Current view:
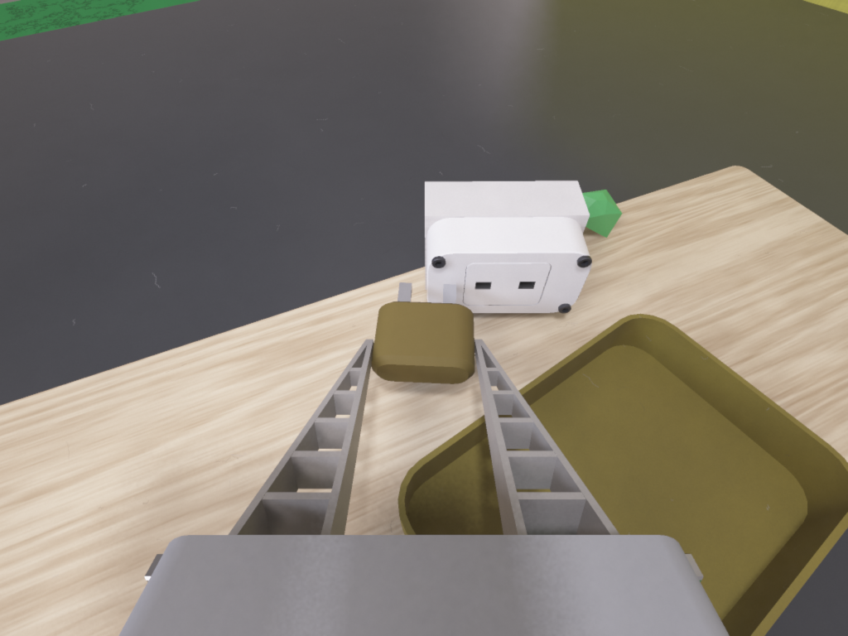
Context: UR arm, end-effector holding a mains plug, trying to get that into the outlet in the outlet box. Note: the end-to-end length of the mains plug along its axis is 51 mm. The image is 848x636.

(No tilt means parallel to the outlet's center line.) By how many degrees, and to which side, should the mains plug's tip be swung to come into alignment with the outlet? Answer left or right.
3 degrees, left

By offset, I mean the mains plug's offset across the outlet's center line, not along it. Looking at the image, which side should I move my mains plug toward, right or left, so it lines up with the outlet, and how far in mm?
Right, 38.6 mm

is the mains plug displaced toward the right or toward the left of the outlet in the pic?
toward the left

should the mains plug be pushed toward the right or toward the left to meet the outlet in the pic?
toward the right

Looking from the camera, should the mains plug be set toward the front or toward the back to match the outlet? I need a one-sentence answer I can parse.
It should be set toward the back.

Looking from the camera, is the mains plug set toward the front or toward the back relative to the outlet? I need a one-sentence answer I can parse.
It is set toward the front.

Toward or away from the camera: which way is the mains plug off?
Toward the camera
